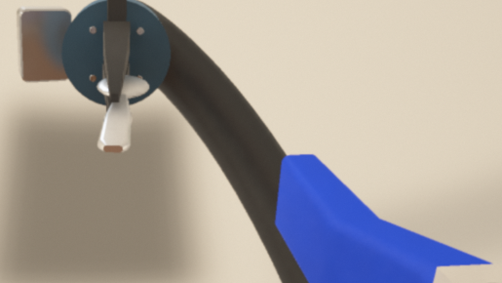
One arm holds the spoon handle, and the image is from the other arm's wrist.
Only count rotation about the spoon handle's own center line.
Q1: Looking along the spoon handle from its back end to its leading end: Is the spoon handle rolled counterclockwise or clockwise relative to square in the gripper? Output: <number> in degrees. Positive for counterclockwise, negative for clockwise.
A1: 0
